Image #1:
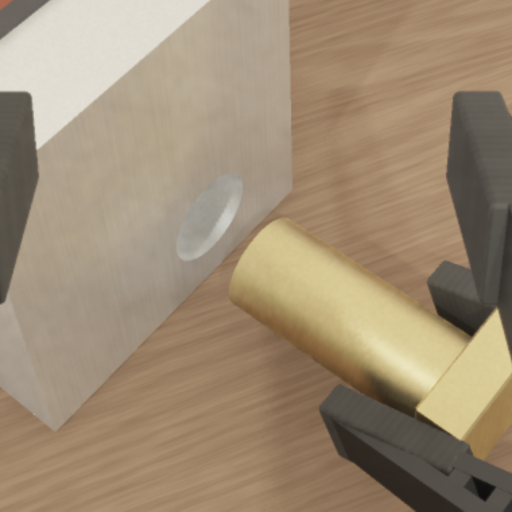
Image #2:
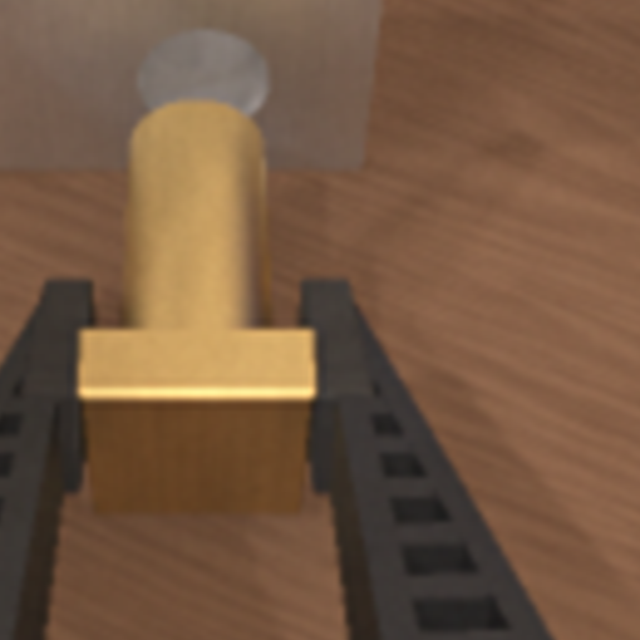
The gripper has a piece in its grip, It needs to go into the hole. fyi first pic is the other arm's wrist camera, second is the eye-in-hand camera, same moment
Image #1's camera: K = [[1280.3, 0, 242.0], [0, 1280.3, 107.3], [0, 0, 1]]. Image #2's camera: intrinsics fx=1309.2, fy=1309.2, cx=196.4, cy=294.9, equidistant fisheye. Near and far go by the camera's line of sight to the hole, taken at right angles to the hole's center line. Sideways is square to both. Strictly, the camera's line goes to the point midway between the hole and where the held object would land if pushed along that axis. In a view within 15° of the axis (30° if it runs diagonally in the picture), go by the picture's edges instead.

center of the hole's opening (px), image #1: (210, 217)
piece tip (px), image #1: (261, 261)
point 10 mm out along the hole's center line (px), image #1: (246, 241)
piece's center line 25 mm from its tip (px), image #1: (357, 325)
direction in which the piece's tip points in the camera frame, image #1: [-0.77, -0.47, 0.44]
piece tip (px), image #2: (196, 150)
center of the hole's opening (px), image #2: (203, 81)
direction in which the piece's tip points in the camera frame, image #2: [0.00, -0.76, 0.65]
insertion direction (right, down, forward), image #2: [0.00, -0.76, 0.65]
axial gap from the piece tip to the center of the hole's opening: 15 mm
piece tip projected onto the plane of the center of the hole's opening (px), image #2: (196, 89)
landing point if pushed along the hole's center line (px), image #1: (207, 225)
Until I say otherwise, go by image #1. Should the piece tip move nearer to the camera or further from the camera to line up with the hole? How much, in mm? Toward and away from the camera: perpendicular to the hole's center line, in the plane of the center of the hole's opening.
1 mm nearer
